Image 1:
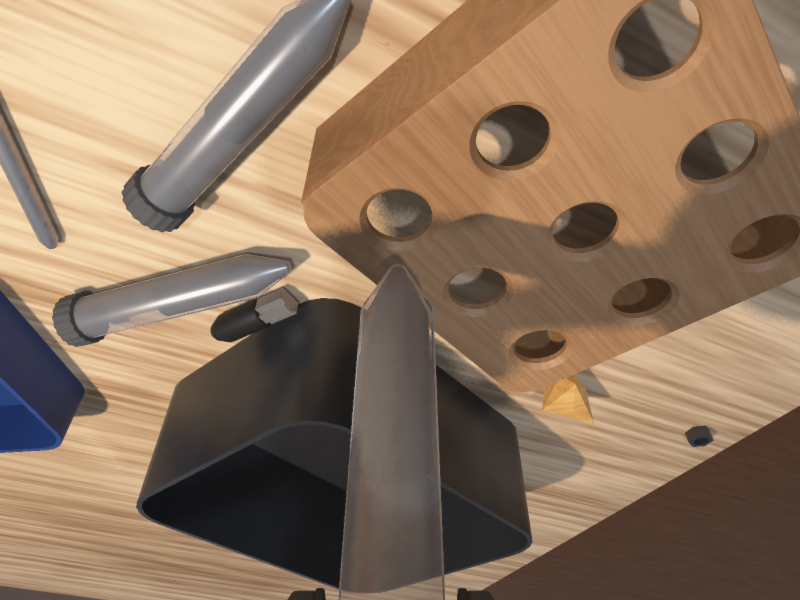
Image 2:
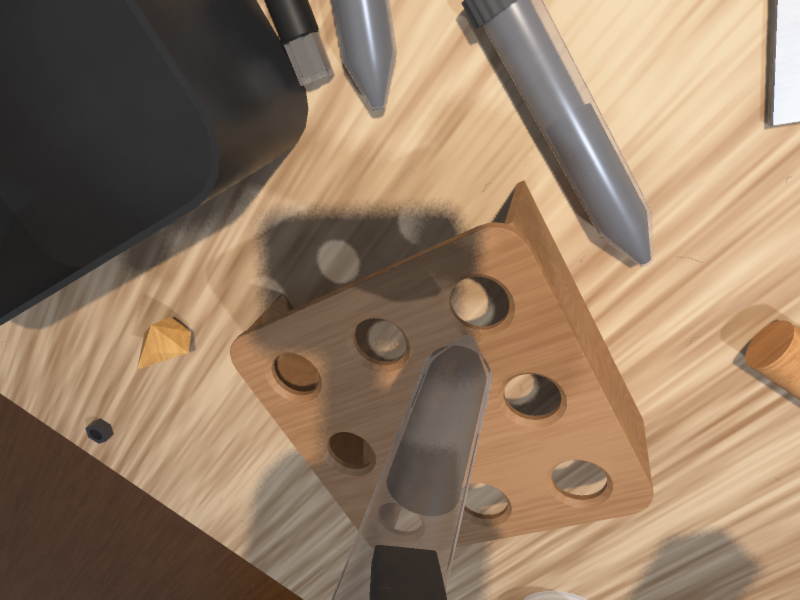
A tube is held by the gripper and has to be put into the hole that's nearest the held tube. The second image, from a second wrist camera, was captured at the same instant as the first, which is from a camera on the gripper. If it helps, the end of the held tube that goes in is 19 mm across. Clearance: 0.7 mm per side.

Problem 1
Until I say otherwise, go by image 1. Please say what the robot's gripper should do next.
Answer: It's lined up and straight, so guide it straight in.
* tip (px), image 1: [397, 270]
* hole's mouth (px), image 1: [399, 220]
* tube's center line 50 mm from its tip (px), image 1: [395, 425]
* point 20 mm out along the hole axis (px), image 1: [398, 265]
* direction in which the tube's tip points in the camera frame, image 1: [0.00, -0.72, 0.69]
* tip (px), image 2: [467, 341]
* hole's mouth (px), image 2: [478, 306]
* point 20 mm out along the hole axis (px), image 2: [468, 338]
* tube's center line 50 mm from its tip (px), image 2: [432, 457]
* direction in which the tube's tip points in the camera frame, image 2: [0.25, -0.48, 0.84]
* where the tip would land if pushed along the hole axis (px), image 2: [478, 306]
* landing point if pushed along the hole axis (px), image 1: [398, 220]
